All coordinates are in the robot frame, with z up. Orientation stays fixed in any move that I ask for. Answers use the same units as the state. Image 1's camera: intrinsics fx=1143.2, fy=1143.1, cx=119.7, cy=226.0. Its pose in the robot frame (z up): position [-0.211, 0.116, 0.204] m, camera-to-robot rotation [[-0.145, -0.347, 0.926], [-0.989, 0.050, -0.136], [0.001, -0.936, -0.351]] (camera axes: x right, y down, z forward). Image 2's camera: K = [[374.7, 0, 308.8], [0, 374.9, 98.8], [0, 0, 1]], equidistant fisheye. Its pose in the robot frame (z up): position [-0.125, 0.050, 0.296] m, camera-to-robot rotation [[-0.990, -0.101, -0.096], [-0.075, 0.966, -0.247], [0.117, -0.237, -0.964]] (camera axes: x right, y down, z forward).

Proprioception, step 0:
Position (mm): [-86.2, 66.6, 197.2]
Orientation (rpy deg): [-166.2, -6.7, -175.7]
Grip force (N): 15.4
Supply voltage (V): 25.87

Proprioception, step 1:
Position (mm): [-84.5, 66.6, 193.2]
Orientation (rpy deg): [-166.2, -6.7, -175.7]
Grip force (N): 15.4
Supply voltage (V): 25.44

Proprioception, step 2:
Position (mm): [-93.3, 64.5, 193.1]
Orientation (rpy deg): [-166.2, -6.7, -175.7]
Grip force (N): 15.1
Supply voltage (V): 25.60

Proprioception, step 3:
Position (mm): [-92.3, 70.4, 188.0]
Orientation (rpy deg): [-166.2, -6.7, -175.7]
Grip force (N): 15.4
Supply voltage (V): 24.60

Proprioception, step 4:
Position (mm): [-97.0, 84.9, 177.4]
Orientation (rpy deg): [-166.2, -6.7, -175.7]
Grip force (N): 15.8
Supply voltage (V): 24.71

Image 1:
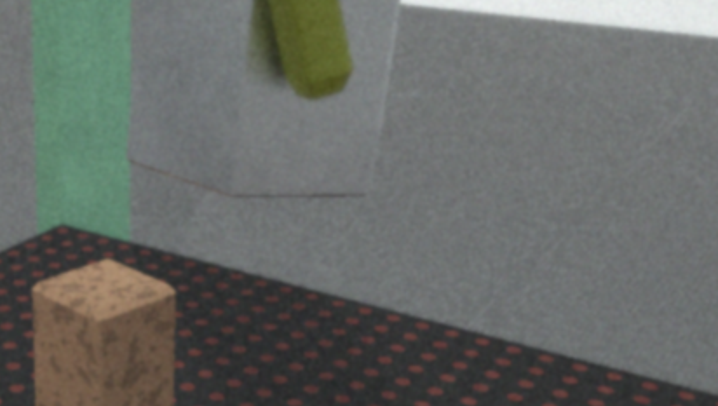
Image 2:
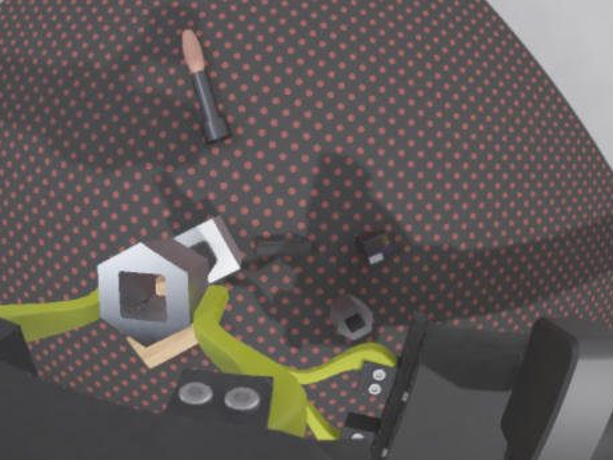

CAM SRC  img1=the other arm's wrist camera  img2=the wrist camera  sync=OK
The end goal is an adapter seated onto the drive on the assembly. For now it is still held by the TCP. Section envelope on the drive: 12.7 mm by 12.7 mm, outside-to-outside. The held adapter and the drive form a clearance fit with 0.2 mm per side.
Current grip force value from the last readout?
15.8 N
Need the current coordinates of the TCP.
[-97.0, 84.9, 177.4]
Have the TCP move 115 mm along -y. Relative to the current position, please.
[0.0, -115.0, 0.0]
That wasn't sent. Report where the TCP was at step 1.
[-84.5, 66.6, 193.2]
